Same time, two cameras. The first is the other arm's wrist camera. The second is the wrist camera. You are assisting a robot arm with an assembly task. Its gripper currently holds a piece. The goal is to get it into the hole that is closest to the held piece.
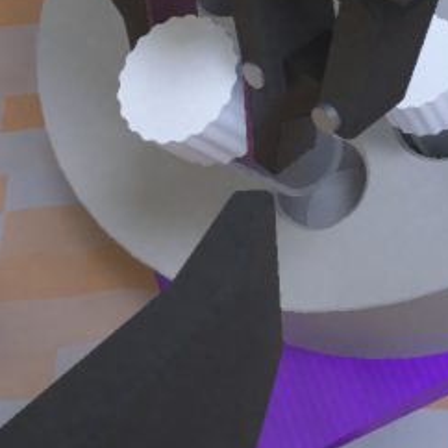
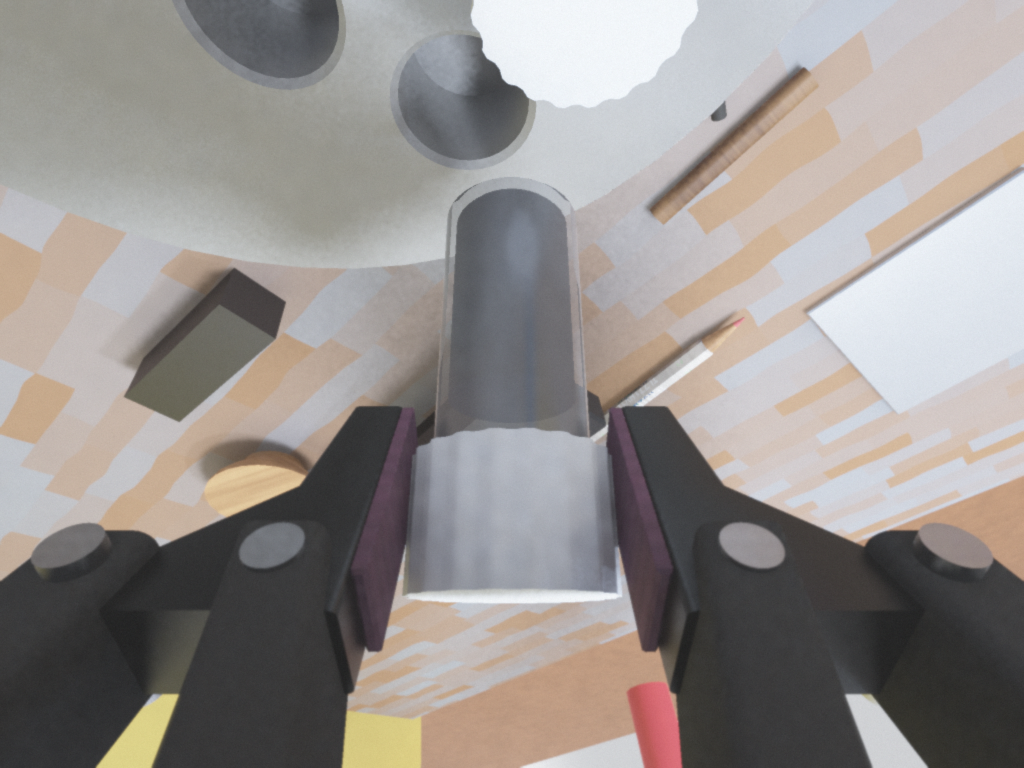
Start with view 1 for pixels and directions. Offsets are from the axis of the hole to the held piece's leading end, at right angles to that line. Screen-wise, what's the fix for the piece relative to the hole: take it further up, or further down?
Take it further up on the screen.
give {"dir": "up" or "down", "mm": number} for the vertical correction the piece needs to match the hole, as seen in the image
{"dir": "up", "mm": 5.0}
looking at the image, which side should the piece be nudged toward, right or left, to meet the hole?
left
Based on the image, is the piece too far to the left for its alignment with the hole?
No
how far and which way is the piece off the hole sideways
6.4 mm right
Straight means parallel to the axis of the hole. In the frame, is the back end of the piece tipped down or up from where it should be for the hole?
down
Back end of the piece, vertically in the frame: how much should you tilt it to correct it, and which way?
6.3°, up
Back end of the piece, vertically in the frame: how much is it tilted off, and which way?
6.3°, down
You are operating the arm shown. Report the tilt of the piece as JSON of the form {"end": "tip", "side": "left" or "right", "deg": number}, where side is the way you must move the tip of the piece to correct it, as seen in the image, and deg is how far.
{"end": "tip", "side": "left", "deg": 4.6}
